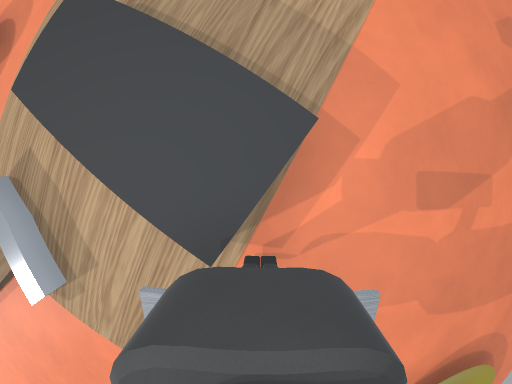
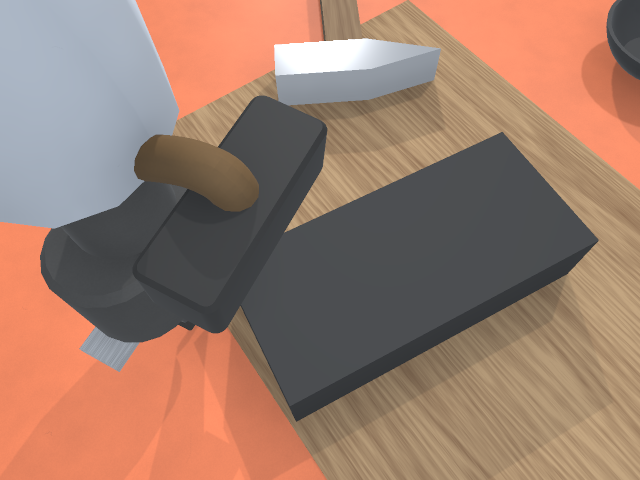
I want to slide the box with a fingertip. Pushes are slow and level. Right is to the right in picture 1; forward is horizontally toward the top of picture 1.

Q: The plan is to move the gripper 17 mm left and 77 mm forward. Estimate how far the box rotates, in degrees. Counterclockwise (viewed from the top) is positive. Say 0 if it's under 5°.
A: 14

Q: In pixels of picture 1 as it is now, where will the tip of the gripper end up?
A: (232, 142)
